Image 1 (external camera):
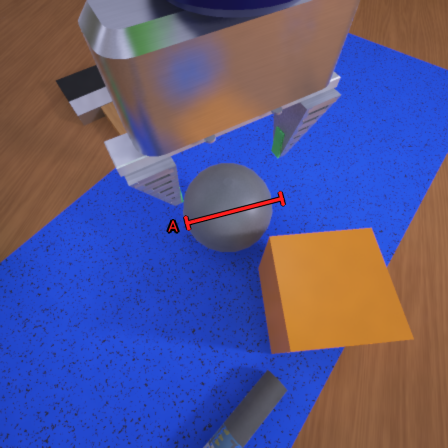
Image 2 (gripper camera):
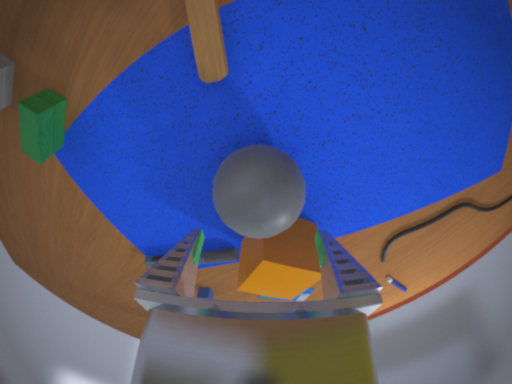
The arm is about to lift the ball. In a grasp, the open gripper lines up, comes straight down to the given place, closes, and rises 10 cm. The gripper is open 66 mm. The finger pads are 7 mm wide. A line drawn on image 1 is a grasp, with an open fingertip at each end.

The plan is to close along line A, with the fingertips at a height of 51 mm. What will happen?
It slips out of the fingers as they lift.
